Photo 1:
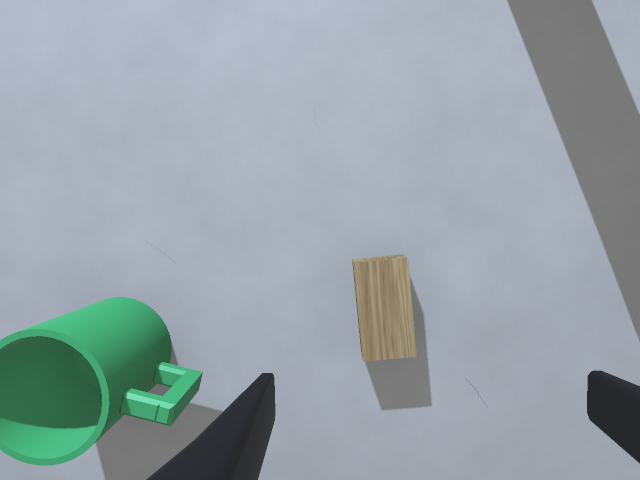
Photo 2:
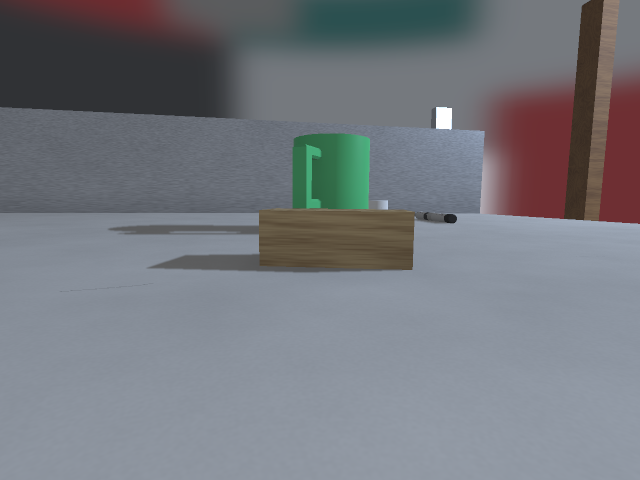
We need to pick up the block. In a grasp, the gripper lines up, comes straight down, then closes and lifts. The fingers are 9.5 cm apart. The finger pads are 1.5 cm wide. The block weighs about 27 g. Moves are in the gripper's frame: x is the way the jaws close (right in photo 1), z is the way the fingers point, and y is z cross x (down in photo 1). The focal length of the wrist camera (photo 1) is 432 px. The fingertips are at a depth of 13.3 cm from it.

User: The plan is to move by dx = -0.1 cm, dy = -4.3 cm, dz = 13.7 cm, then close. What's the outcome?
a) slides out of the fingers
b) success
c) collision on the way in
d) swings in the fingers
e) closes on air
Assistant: e

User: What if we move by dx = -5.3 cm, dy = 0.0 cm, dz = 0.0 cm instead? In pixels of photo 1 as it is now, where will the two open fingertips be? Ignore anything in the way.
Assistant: (106, 396) and (409, 395)

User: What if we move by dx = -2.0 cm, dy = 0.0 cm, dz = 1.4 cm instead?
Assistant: (224, 379) and (504, 377)

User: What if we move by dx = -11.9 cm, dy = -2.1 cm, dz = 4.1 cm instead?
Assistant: (1, 305) and (229, 302)
